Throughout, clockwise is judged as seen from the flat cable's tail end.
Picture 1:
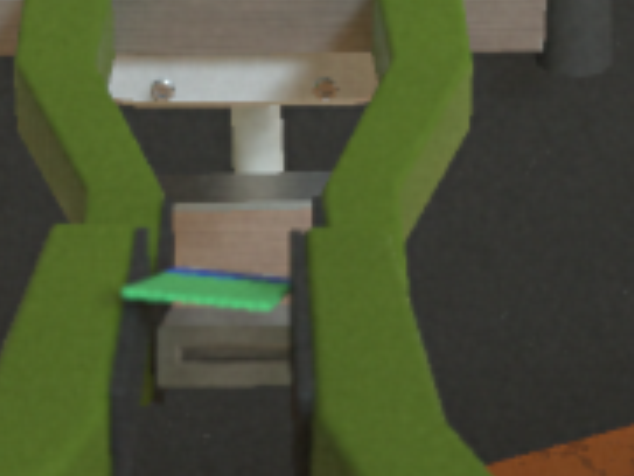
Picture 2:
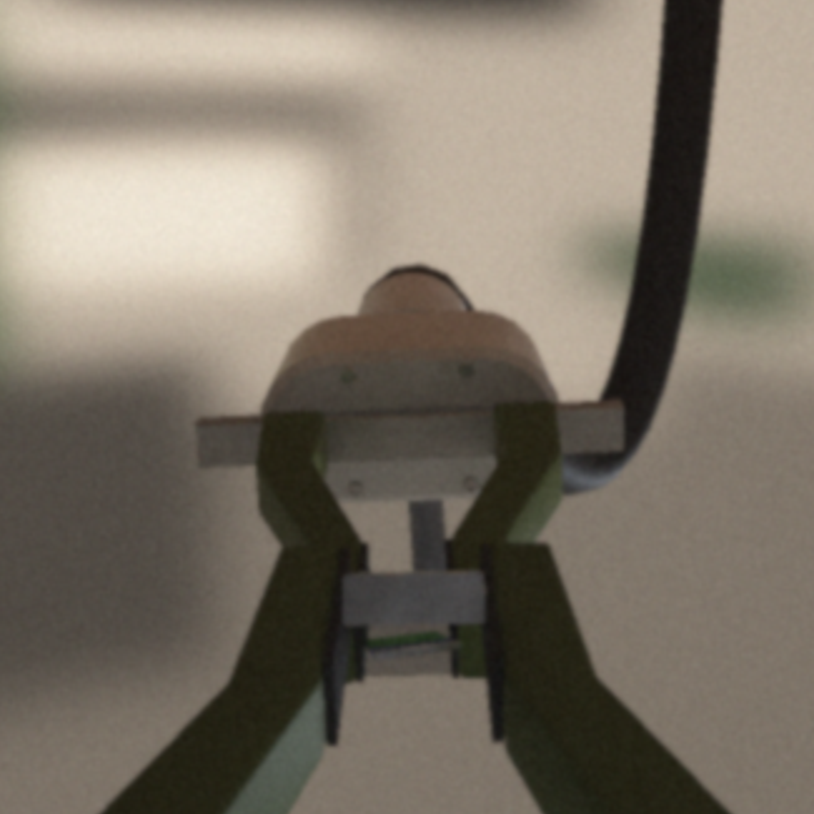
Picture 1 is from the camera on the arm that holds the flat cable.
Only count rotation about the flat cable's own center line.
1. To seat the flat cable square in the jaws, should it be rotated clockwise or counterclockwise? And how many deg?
counterclockwise, 4°
